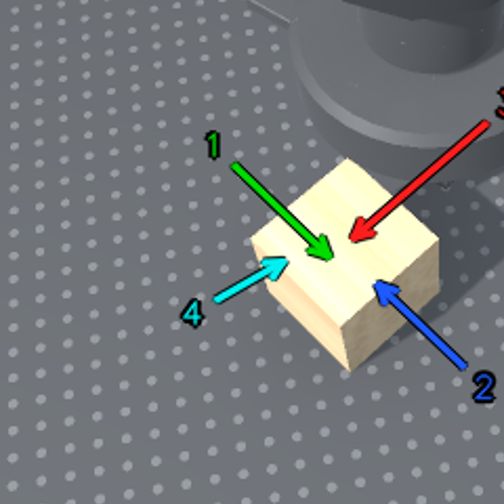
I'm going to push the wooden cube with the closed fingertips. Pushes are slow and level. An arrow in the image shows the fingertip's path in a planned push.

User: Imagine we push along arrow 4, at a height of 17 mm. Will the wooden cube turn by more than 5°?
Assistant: Yes.

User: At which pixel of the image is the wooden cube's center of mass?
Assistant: (349, 266)

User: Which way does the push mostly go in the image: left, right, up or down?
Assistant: right
